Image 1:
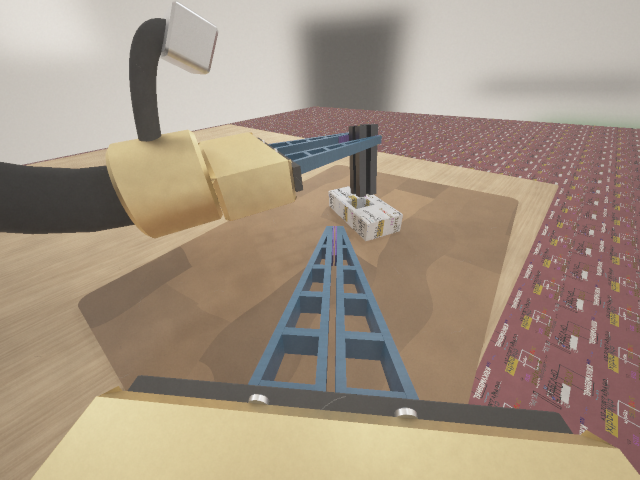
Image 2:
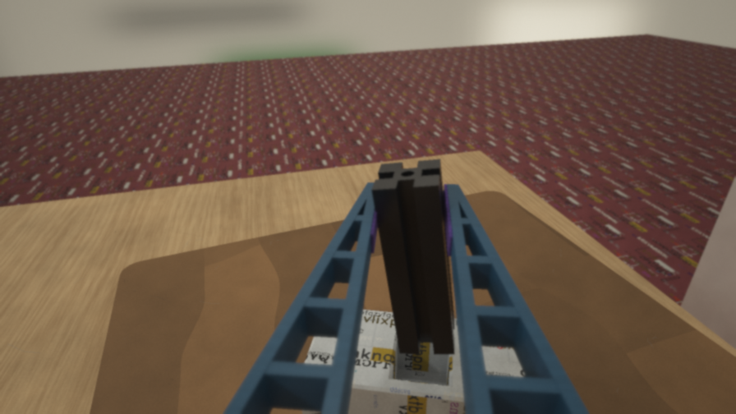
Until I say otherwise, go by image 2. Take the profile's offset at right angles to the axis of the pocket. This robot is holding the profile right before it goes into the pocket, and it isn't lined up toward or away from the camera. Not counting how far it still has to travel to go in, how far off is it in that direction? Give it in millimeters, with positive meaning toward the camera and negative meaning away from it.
-1.9 mm
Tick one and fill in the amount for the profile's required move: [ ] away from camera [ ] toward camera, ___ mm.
Toward camera, 1.9 mm
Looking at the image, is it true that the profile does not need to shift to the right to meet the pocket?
Yes
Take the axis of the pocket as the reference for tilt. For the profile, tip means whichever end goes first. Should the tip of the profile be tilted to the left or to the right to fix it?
The tip should be tilted to the left.
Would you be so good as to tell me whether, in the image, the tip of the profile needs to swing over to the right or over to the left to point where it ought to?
It needs to swing 8° over to the left.
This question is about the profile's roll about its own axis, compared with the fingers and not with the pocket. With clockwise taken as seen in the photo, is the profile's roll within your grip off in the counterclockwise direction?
No
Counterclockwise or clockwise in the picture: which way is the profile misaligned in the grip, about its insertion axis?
clockwise
